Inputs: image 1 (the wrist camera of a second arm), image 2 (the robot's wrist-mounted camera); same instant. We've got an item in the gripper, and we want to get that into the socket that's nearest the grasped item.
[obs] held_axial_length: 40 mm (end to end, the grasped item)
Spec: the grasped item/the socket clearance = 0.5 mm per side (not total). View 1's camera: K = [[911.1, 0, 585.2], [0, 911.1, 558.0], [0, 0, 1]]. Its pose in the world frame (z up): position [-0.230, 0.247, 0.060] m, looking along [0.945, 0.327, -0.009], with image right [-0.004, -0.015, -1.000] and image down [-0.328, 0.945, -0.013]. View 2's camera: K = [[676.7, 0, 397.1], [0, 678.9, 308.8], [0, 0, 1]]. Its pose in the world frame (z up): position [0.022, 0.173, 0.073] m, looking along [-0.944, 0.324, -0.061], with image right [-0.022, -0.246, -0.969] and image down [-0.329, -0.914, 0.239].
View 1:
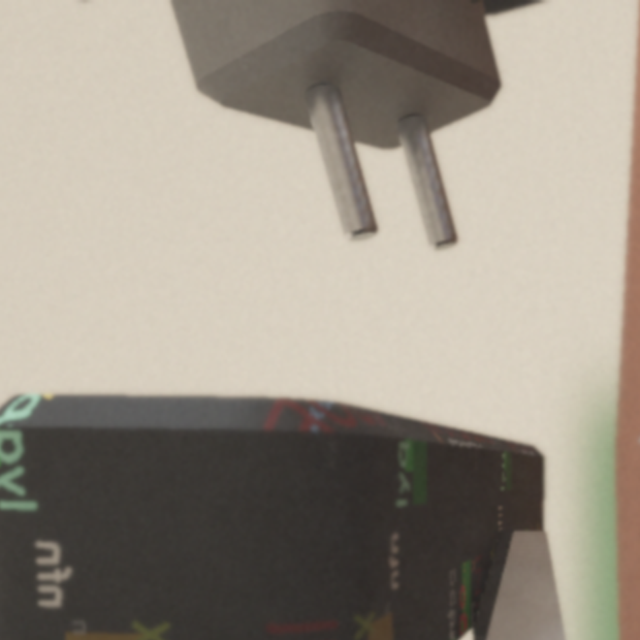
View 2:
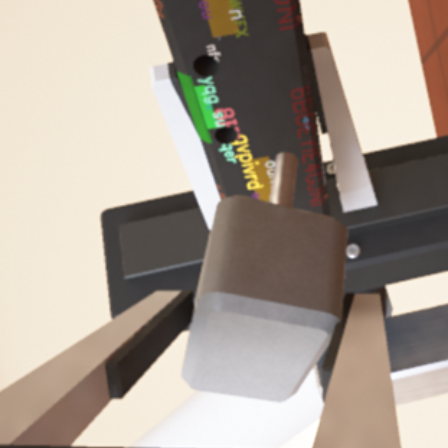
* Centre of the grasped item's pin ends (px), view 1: (406, 242)
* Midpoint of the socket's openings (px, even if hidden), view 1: (348, 432)
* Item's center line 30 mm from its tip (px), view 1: (341, 3)
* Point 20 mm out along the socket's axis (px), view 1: (346, 284)
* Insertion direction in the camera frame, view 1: [-0.02, 0.99, 0.10]
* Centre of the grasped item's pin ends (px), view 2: (277, 187)
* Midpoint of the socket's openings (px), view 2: (216, 102)
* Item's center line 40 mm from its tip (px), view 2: (252, 362)
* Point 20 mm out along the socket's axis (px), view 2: (225, 165)
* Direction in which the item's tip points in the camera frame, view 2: [0.02, -0.87, 0.49]
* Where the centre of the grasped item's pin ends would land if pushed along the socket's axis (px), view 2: (262, 109)
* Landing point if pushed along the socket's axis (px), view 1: (407, 431)
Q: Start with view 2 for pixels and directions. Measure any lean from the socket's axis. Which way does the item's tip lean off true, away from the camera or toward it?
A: Toward
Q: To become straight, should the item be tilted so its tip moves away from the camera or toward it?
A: It should be tilted so its tip moves away from the camera.
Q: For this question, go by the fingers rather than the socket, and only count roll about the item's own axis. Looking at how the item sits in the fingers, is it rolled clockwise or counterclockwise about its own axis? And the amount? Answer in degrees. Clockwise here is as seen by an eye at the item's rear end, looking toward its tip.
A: Clockwise, 21°
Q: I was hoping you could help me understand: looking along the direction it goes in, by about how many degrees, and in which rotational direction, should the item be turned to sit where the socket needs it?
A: 21° counterclockwise
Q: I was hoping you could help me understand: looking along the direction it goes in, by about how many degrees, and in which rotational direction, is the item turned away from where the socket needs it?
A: 21° clockwise
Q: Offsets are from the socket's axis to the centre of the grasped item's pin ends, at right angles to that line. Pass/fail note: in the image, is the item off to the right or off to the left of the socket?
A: Off to the right
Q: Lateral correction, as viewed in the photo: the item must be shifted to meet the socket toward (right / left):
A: Left
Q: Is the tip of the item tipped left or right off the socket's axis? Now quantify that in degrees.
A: Right, 15°
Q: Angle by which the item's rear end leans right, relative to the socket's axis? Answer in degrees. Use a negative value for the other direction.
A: -15
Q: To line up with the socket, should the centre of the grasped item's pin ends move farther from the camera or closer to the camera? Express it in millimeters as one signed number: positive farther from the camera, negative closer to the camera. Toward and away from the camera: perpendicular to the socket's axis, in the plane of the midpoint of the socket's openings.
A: -3.2
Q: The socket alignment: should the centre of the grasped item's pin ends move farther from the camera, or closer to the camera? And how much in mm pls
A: Closer, 3.2 mm
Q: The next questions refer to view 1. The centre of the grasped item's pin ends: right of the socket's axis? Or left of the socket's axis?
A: Right
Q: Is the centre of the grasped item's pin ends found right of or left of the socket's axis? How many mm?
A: Right, 7.9 mm
